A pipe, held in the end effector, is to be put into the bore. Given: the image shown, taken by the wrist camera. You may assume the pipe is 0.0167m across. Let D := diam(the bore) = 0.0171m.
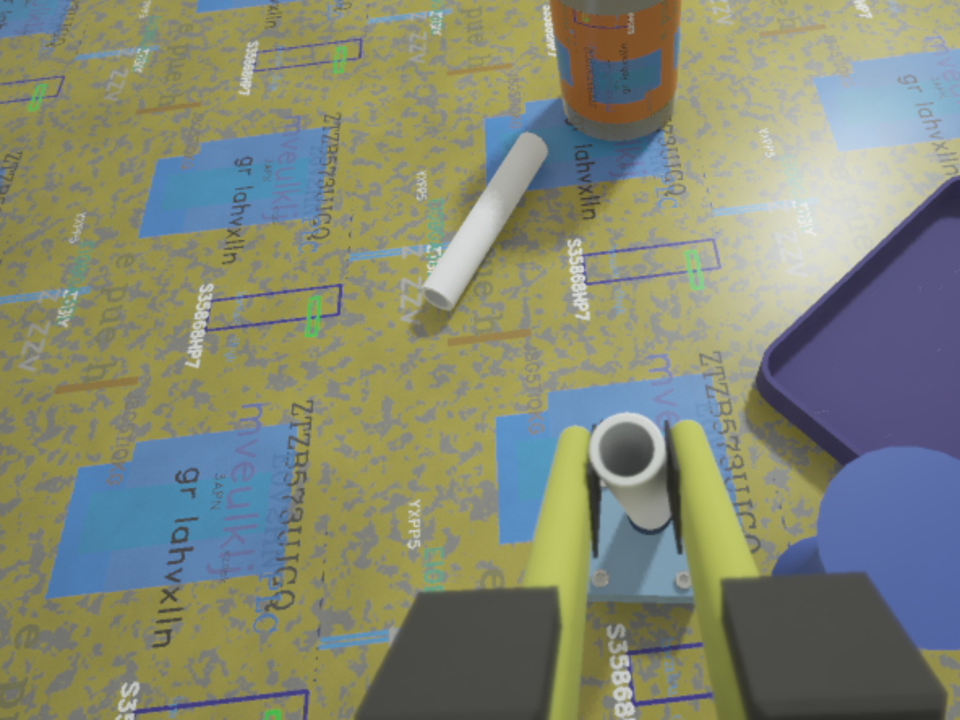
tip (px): [649, 506]
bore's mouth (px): [649, 512]
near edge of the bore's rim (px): [649, 535]
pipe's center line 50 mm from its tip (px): [641, 486]
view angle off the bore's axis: 16°
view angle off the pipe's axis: 7°
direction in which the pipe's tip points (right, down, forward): [0.11, 0.26, 0.96]
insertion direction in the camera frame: [0.06, 0.42, 0.91]
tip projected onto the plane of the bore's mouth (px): [649, 509]
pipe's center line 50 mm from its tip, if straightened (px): [650, 459]
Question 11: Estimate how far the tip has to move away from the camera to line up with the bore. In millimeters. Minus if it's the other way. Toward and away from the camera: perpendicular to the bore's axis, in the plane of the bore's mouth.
-1.4
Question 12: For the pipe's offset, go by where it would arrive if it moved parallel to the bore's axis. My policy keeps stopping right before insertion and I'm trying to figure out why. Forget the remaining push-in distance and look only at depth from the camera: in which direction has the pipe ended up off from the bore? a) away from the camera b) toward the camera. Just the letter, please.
a
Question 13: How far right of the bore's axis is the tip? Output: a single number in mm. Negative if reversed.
-0.1
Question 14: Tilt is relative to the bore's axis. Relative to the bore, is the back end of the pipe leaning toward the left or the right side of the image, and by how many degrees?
Toward the left side, 3 degrees
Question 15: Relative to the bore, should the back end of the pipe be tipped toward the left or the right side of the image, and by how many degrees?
Toward the right side, 3 degrees
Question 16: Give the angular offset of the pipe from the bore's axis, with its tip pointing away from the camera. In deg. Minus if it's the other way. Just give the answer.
+10
